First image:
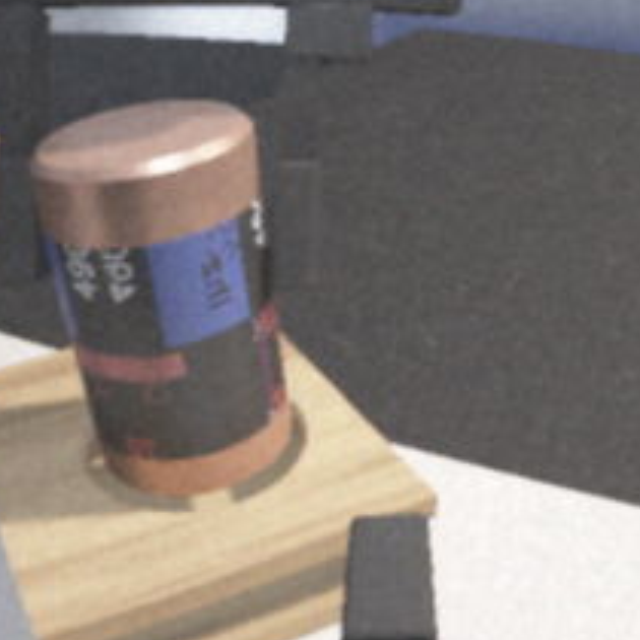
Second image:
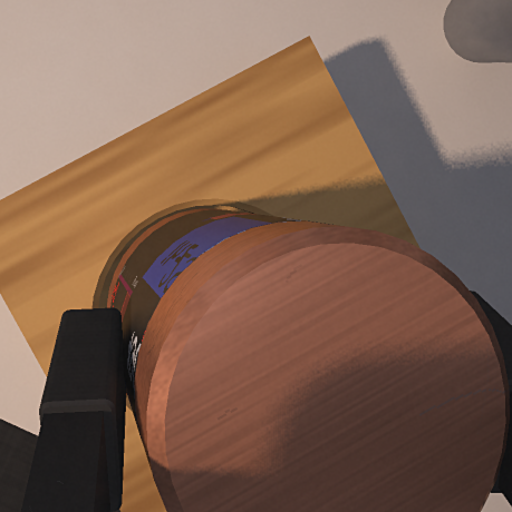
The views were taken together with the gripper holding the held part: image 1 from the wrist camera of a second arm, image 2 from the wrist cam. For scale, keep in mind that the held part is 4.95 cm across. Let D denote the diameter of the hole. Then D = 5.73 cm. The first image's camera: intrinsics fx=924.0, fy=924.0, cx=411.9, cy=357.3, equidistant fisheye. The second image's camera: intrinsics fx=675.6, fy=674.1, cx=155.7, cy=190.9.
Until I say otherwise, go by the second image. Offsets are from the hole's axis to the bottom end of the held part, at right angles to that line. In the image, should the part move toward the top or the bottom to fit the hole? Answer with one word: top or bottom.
bottom
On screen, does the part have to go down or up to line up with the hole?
Down
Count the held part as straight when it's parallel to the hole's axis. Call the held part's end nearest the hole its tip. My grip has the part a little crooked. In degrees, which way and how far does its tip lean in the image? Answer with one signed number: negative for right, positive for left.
4°
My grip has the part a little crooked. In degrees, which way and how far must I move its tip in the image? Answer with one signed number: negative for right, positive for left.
-4°
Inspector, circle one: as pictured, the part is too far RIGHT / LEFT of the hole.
Left
